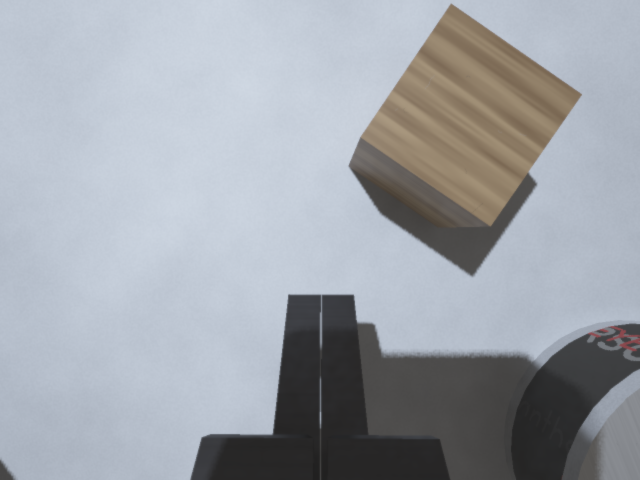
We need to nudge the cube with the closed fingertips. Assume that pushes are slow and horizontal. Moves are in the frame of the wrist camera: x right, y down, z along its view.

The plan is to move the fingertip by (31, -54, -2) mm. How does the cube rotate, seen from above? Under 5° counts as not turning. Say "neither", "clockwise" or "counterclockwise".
clockwise

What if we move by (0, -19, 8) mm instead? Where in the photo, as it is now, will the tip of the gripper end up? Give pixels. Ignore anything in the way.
(321, 252)

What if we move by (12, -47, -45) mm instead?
(405, 78)

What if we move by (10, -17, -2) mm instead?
(356, 261)

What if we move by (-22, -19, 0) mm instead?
(240, 252)
